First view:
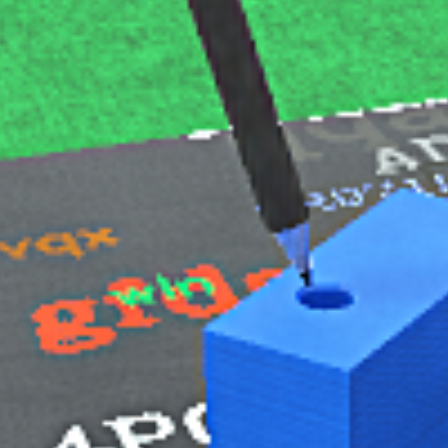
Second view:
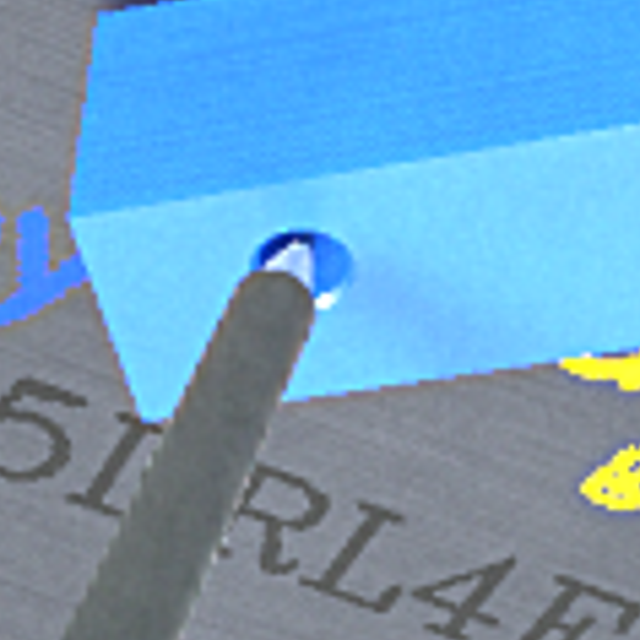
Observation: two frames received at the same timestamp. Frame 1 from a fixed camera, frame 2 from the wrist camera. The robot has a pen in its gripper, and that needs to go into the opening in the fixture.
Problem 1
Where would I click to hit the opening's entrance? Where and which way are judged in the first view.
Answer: (326, 295)
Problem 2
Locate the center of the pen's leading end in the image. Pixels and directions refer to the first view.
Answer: (309, 285)
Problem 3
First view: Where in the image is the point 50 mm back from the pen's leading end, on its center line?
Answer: (226, 37)
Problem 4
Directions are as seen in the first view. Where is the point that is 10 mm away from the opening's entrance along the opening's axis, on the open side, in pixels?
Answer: (326, 245)
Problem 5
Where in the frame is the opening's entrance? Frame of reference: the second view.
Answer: (301, 270)
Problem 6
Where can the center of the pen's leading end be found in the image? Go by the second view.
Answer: (306, 237)
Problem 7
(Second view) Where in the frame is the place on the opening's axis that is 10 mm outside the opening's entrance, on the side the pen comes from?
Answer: (301, 333)
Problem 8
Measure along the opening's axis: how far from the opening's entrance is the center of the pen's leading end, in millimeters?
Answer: 0 mm
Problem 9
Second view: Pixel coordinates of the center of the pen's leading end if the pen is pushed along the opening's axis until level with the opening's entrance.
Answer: (306, 235)
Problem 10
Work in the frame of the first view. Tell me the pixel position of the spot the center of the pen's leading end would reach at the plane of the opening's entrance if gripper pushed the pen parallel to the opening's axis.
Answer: (309, 286)
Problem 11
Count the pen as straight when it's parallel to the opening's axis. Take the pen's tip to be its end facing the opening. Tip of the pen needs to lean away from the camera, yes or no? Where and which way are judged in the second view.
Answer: No
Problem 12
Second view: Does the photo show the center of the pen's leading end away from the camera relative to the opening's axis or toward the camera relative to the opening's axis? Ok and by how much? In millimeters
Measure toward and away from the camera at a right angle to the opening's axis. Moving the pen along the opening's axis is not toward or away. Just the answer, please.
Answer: toward, 5 mm
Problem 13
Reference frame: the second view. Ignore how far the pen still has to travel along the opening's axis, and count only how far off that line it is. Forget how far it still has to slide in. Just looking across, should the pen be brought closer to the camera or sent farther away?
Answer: farther away
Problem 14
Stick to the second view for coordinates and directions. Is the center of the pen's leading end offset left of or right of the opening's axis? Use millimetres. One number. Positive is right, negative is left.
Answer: 0
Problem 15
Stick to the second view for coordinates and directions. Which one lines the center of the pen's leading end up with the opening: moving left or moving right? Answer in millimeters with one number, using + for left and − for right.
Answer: 0
